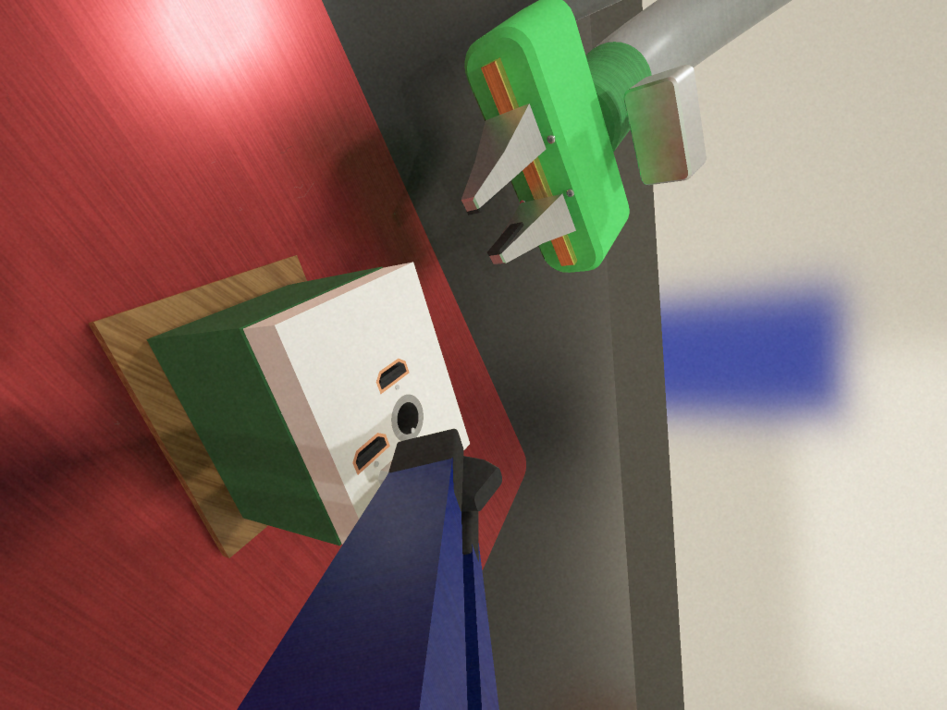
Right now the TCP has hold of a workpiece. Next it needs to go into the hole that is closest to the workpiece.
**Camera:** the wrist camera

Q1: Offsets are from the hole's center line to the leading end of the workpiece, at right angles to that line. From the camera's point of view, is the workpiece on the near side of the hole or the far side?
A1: The far side.
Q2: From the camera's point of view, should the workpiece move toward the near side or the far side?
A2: Toward the near side.
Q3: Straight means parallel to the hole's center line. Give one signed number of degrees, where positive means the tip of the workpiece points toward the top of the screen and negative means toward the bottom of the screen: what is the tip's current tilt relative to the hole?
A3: 4
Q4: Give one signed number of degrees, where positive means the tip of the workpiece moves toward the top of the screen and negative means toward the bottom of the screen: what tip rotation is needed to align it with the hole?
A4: -4
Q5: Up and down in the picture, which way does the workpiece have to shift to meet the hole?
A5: Up
